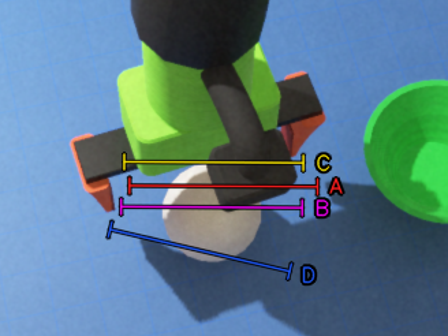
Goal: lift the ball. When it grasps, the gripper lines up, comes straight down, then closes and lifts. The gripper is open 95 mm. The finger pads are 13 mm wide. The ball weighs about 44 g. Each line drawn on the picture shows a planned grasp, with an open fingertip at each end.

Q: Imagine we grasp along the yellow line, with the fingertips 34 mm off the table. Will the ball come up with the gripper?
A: No.
